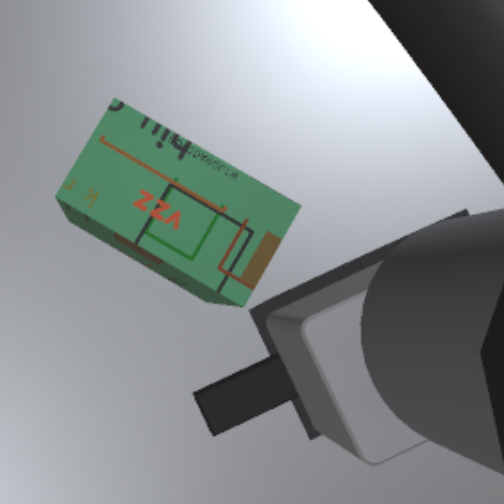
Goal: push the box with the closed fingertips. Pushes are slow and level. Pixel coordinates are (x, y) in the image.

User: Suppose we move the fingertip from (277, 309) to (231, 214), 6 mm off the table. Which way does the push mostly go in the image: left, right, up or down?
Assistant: up

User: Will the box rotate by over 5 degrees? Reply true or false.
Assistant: true
